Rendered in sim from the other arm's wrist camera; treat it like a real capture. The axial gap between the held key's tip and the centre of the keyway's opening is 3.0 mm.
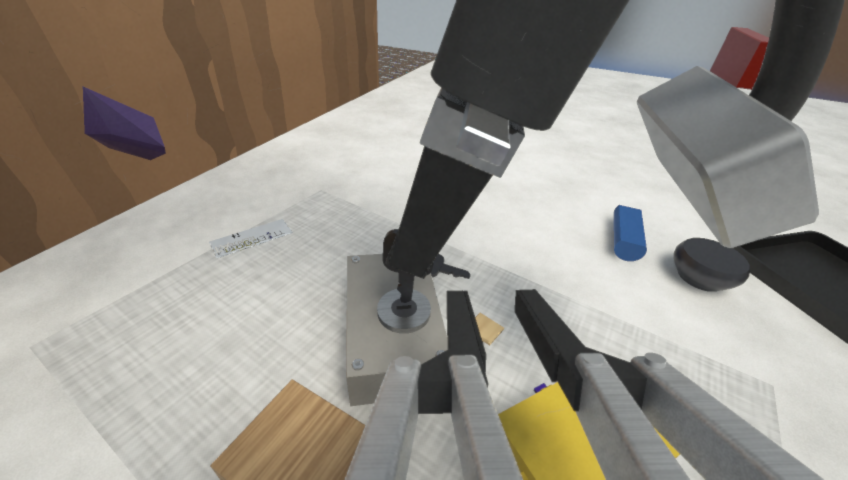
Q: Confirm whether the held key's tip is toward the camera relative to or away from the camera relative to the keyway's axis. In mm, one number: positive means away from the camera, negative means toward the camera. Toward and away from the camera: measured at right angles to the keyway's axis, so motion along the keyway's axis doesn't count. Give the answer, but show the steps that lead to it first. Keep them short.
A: Tip at (403, 301), keyway at (404, 307)
Gap along the axis ≈ 3.0 mm
Pushed straight in, it lands at (403, 304)
Its miss has a component of 2.4 px away from the camera
Scale that way ≈ 1.37 px/mm
Offset = 2.4 / 1.37 = 1.8 mm
Answer: +1.8

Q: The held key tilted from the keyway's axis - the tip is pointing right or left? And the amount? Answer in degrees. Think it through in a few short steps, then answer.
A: Tip at (403, 301)
20 mm back along its center line: (406, 275)
If it were straight, that would be at (404, 274)
The difference has a component of 2.0 px right
At about 1.95 px/mm, that's 2.0 / 1.95 = 1.0 mm
Its back end leans asin(1.0 / 20) = 3° that way, so its tip points left
Answer: 3 deg left

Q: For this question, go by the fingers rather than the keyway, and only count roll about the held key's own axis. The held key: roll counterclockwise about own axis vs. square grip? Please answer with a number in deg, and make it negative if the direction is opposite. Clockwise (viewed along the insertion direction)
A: 0

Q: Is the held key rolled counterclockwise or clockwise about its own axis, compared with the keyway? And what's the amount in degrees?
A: 19 deg clockwise

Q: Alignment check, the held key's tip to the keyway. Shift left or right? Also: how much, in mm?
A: 0.2 mm right

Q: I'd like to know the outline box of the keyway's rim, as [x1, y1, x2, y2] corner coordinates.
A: [396, 305, 412, 309]

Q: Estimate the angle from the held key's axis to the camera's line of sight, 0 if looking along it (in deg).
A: 41

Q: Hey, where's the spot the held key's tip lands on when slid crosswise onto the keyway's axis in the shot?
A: (404, 303)

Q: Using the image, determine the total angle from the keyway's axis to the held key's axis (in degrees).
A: 4
